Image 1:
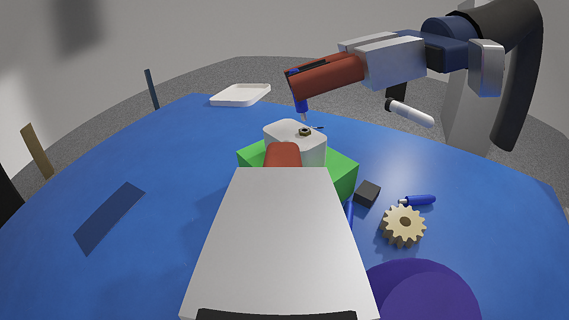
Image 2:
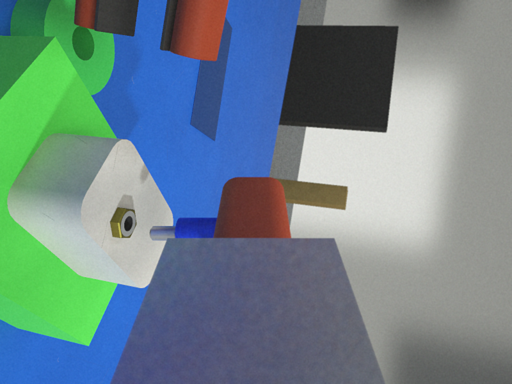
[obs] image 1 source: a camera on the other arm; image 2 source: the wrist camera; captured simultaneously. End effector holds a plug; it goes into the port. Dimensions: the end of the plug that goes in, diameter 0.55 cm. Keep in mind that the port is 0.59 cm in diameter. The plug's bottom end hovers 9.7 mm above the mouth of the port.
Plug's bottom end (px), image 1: (304, 120)
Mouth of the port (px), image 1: (304, 130)
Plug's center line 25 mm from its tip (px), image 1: (299, 96)
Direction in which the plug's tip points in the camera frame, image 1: [0.22, 0.73, 0.64]
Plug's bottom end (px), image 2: (151, 233)
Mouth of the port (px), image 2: (128, 223)
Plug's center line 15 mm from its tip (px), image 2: (190, 233)
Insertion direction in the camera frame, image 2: [-0.96, -0.11, 0.26]
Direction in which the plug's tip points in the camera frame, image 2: [-0.99, 0.01, 0.12]
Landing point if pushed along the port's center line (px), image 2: (128, 229)
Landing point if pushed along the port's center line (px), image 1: (304, 128)

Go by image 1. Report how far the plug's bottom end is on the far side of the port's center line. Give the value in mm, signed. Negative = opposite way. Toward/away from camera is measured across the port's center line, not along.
2

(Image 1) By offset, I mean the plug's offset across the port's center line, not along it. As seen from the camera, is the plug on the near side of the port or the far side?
far

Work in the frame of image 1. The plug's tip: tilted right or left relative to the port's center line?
Right

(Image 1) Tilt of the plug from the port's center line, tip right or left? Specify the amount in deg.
9.3° right

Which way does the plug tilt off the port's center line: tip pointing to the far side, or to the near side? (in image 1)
Far side

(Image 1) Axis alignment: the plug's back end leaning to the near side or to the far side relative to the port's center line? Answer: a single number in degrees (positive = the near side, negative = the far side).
5.6

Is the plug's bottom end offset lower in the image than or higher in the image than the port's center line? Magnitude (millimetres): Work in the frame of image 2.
2 mm lower

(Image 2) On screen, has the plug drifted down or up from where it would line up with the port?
Down

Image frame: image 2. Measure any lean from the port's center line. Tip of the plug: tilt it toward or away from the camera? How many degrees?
Away, 6.8°

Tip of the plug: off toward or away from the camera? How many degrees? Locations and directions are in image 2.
Toward, 6.8°
